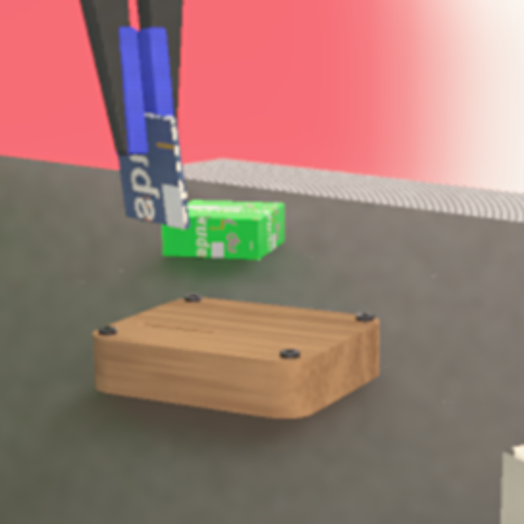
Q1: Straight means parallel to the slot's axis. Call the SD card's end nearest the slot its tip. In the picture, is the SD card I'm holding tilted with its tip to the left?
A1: No
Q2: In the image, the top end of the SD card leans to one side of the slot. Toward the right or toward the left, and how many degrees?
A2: Toward the left, 6°
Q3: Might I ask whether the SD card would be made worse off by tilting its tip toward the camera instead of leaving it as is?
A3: No
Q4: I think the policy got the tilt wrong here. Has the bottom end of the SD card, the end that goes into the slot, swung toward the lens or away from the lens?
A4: away
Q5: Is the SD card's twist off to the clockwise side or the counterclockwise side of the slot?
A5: clockwise
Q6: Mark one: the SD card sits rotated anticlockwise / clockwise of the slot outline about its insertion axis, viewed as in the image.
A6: clockwise
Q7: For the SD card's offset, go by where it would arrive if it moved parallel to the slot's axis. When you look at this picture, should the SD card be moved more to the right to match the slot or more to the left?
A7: right
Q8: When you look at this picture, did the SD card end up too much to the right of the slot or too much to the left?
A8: left
